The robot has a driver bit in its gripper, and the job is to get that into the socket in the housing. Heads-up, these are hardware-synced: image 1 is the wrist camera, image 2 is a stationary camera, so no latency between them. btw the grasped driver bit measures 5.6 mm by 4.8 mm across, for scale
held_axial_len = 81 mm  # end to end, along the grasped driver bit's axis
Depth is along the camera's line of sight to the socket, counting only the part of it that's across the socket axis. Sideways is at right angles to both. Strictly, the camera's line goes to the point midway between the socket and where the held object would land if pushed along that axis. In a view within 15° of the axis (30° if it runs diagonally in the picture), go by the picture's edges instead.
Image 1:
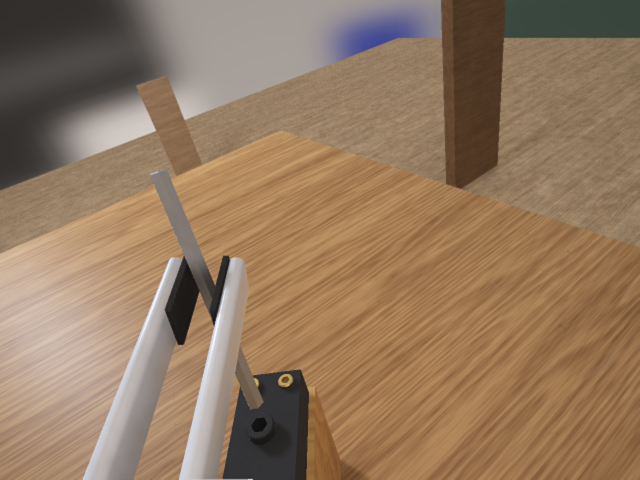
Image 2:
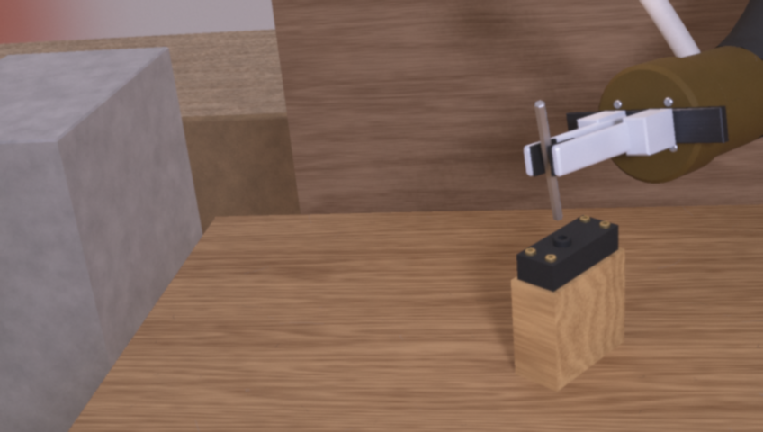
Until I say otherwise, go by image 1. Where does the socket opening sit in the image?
[259, 424]
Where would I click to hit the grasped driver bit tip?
[256, 404]
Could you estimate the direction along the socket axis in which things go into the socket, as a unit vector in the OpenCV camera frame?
[0.20, 0.80, 0.56]
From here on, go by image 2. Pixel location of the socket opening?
[562, 237]
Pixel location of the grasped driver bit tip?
[558, 217]
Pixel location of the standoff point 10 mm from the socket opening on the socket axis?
[561, 221]
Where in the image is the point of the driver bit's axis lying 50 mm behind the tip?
[547, 150]
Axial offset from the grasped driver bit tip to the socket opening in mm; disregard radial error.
11.5 mm
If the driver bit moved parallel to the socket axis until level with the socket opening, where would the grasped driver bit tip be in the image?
[558, 236]
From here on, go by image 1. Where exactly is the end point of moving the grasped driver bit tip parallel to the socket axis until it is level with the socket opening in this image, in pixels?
[265, 423]
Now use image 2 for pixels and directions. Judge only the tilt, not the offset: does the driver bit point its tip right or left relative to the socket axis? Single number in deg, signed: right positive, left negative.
5
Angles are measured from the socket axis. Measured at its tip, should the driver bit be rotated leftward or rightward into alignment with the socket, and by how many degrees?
Leftward, 5°
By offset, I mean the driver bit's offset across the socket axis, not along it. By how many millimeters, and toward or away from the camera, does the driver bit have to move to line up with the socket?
1.4 mm toward the camera.
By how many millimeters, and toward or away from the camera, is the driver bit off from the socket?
1.4 mm away from the camera.
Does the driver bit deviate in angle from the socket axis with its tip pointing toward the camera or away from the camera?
away
